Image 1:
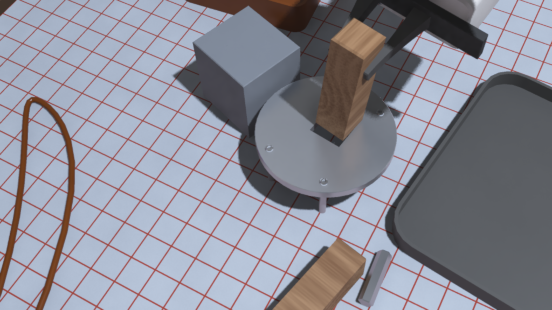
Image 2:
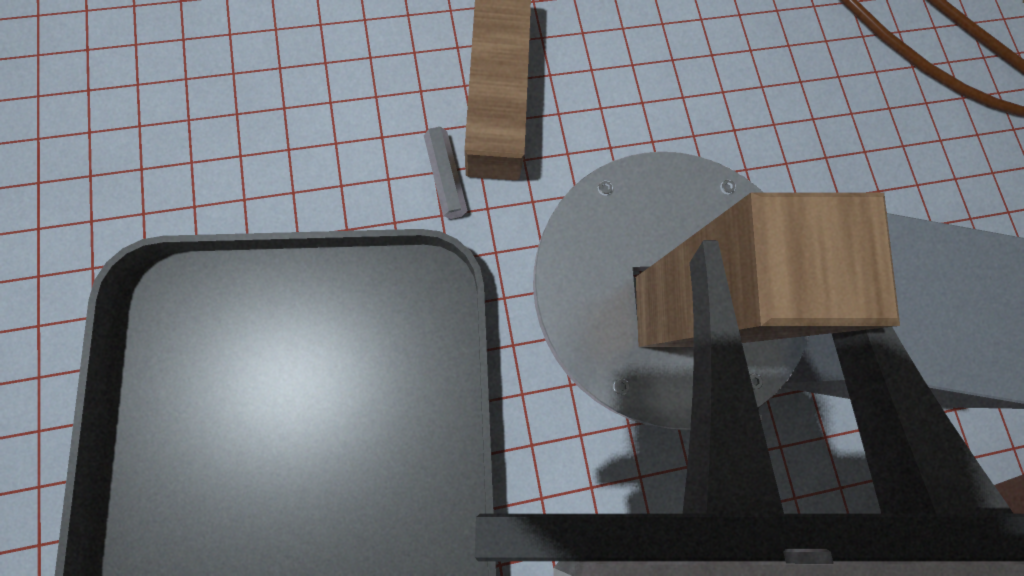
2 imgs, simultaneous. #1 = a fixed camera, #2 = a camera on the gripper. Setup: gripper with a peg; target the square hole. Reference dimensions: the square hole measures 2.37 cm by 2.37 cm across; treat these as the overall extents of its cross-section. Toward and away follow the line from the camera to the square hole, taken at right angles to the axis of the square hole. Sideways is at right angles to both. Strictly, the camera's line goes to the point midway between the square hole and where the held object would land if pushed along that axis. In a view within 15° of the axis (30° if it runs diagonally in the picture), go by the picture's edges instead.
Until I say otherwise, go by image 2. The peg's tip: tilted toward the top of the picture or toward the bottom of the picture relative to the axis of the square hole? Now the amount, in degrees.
1° up

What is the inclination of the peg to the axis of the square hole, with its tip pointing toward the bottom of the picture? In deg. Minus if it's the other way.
-1

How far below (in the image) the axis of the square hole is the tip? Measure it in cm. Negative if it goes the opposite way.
0.33

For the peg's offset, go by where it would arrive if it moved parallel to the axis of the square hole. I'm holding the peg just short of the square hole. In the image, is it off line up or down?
down

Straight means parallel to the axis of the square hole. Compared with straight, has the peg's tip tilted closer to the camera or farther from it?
Farther from the camera.

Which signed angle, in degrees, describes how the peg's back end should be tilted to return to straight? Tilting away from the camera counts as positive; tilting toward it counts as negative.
+5°

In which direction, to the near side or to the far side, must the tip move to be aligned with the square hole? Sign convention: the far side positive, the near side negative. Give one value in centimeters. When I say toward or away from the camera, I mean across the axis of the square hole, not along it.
0.23

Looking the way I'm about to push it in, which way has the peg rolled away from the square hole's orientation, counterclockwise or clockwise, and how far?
Clockwise, 2°.
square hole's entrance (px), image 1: (334, 126)
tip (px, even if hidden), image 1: (338, 122)
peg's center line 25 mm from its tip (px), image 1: (344, 99)
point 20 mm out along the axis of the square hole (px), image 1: (335, 108)
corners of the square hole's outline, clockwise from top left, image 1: (329, 106), (358, 123), (339, 147), (309, 129)
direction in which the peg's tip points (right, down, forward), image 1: [-0.06, 0.54, 0.84]
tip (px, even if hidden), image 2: (670, 311)
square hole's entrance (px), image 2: (670, 300)
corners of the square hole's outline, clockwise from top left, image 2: (632, 266), (700, 265), (709, 335), (638, 337)
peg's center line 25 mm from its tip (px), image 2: (698, 302)
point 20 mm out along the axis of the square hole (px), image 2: (696, 288)
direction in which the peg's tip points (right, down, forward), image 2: [0.00, 0.16, 0.99]
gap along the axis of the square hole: 0.14 cm
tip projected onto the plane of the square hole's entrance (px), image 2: (669, 312)
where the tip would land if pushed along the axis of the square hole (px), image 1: (338, 123)
